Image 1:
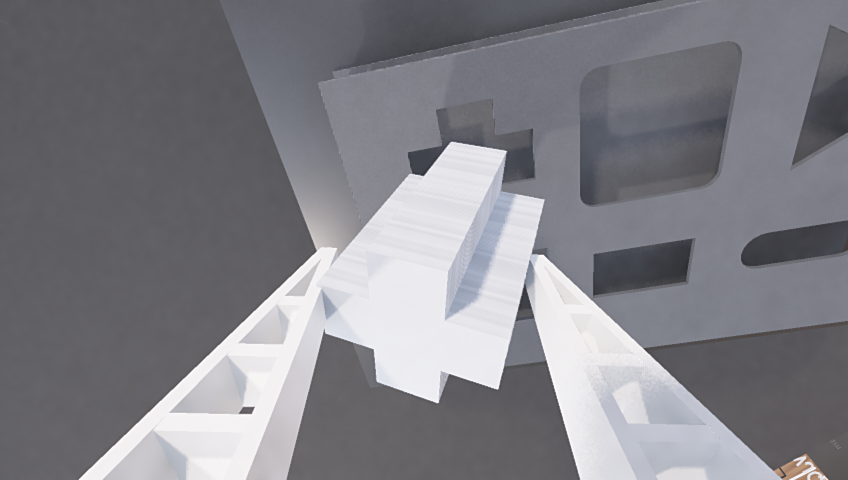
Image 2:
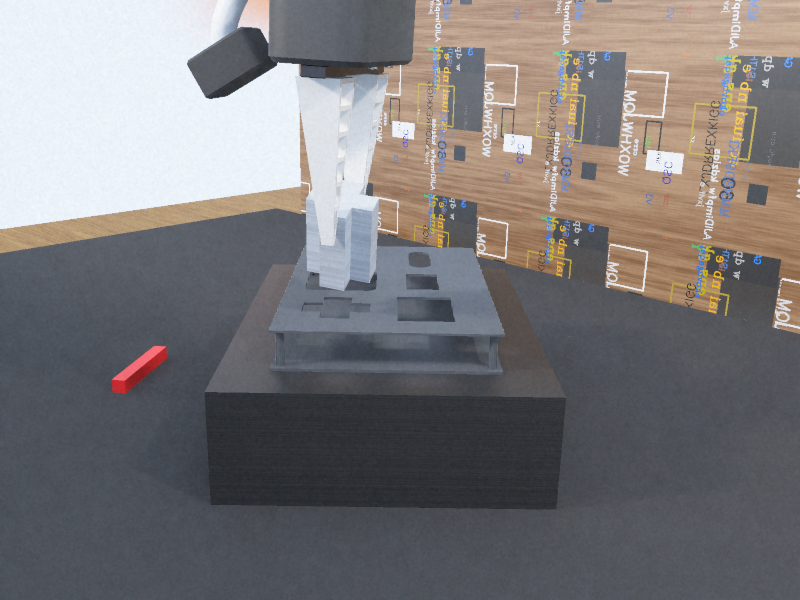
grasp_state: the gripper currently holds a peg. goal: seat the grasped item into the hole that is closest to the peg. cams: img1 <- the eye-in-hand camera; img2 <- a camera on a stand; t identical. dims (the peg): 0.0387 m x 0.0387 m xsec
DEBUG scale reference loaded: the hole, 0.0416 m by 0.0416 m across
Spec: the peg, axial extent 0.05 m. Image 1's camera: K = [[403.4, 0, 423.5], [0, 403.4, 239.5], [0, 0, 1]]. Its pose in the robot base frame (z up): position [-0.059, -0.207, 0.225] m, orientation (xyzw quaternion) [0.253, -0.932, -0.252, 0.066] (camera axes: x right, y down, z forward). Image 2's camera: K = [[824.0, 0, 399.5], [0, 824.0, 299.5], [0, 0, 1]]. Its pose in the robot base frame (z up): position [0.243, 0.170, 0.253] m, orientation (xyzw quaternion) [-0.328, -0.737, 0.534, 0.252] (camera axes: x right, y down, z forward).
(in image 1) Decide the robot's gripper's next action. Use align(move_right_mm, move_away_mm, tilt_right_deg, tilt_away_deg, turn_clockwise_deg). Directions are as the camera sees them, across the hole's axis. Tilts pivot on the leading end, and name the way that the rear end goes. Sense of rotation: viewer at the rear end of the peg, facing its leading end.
align(3.5, -3.1, 21, 0, -14)

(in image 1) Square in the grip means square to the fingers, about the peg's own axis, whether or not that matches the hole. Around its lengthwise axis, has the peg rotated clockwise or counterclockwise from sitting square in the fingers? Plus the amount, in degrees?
Counterclockwise, 1.3°

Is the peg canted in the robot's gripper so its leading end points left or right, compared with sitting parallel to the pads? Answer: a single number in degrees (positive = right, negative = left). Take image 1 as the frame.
+20.2
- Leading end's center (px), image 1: (471, 208)
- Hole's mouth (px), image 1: (472, 166)
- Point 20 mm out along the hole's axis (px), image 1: (479, 189)
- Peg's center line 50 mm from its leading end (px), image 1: (406, 335)
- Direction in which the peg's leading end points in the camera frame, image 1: [0.35, -0.56, 0.75]
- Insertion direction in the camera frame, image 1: [0.00, -0.50, 0.86]
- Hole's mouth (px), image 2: (336, 307)
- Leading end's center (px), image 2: (341, 269)
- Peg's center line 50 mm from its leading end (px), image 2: (342, 198)
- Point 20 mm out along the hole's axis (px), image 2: (336, 276)
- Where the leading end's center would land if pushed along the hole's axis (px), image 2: (341, 309)
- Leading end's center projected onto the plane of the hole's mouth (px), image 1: (464, 177)
